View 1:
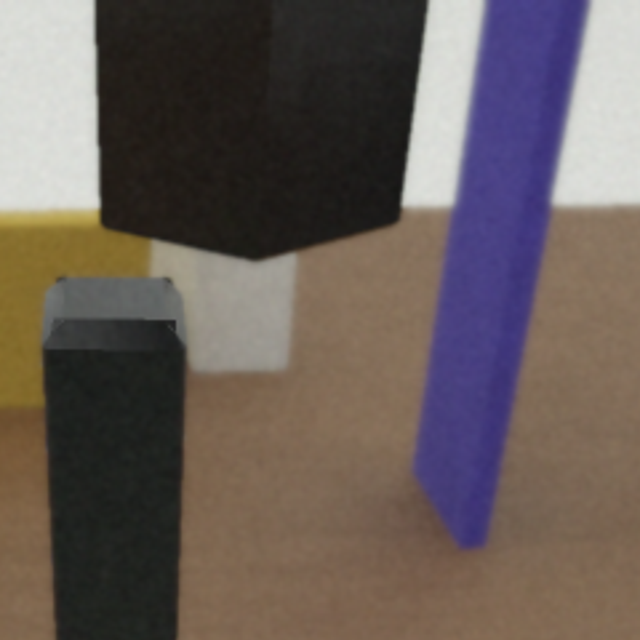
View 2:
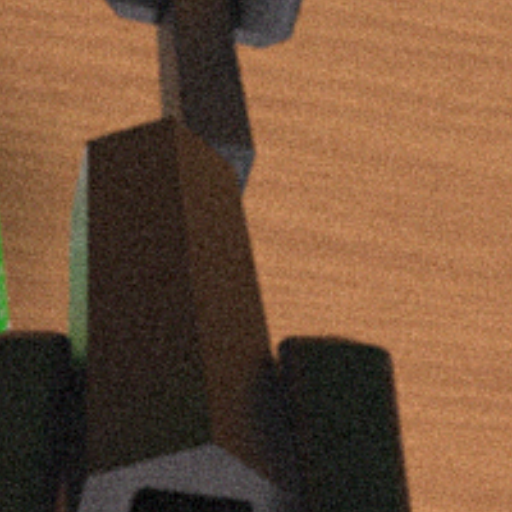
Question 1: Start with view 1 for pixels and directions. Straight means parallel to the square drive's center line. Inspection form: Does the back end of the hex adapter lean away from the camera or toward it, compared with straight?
The back end leans 2° toward the camera.
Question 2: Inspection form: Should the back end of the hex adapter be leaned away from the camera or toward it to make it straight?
The back end should be leaned 2° away from the camera.
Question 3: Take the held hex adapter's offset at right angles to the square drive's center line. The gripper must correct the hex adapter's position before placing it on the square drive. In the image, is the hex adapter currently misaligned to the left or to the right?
To the right
